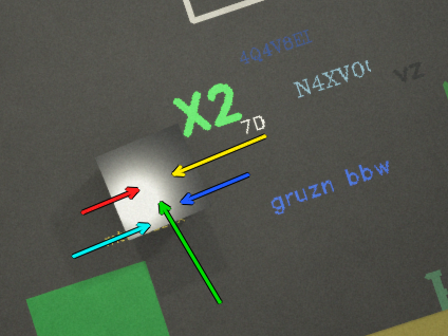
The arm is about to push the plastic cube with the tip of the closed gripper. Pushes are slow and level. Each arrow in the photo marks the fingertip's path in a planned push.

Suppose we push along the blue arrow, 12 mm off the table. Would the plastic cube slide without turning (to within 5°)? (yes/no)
no
